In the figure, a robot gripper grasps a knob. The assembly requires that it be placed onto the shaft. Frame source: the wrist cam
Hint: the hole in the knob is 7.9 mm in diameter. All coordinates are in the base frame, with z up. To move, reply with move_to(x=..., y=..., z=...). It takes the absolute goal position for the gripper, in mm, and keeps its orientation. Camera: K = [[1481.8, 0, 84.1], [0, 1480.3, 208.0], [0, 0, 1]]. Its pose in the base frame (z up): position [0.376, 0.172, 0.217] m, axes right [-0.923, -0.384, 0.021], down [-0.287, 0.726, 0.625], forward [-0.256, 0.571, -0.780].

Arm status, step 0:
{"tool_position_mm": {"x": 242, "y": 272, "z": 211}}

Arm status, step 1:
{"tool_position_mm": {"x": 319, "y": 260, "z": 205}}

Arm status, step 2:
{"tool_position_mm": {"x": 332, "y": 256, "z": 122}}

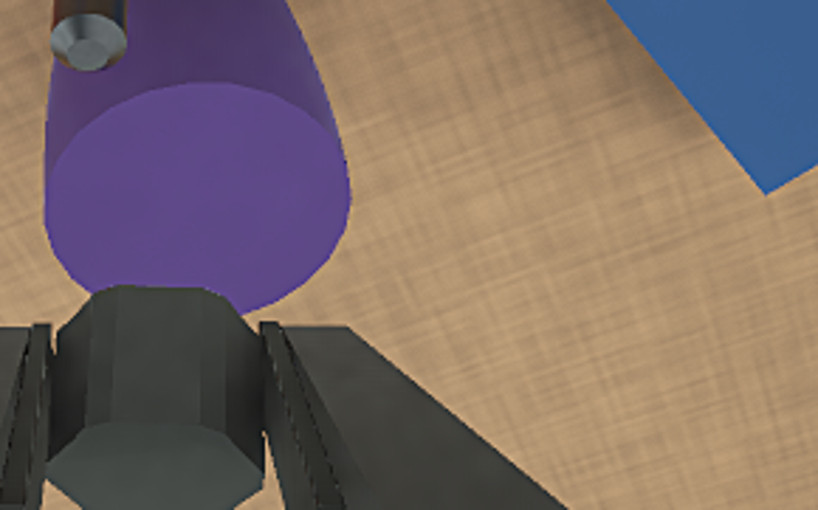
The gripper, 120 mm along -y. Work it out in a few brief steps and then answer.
Now at {"x": 332, "y": 256, "z": 122}
Move by {"x": 0, "y": -120, "z": 0}
x: 332 + 0 = 332
y: 256 - 120 = 136
z: 122 + 0 = 122
Answer: move_to(x=332, y=136, z=122)

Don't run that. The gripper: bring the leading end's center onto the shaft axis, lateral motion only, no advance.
move_to(x=343, y=250, z=123)

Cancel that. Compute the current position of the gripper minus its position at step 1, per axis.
{"x": 13, "y": -4, "z": -83}
